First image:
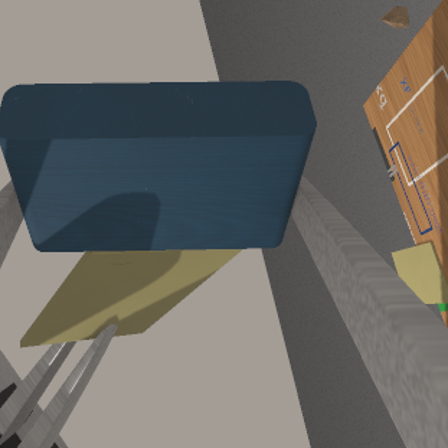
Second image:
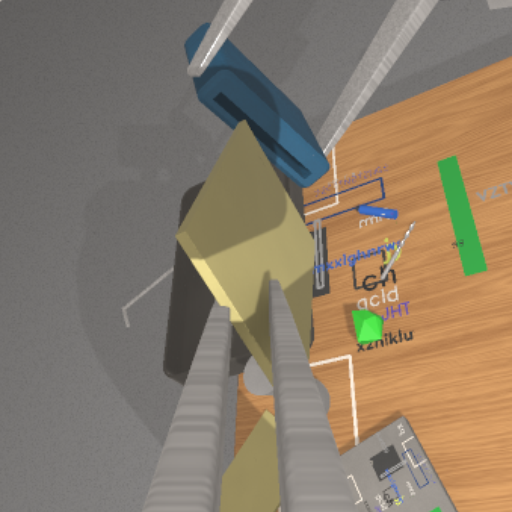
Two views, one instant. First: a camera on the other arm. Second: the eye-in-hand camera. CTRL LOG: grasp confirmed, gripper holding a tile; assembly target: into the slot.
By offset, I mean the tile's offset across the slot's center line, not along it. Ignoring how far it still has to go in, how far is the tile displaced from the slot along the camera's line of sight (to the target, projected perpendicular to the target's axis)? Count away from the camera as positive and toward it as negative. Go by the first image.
+4.3 mm
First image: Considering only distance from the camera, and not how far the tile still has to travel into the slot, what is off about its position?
It is too far from the camera
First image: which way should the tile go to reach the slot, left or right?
left
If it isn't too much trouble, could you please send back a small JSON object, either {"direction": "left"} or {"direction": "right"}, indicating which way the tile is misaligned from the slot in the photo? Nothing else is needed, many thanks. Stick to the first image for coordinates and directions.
{"direction": "right"}
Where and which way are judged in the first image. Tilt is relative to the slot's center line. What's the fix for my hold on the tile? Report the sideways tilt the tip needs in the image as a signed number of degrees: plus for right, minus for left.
-24°
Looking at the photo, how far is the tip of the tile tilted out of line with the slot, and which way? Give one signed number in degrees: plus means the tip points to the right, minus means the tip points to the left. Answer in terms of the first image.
24°
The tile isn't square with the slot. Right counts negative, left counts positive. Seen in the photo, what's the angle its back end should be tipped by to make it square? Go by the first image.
-24°
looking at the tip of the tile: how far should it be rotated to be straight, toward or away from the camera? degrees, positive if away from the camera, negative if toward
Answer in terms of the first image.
+3°
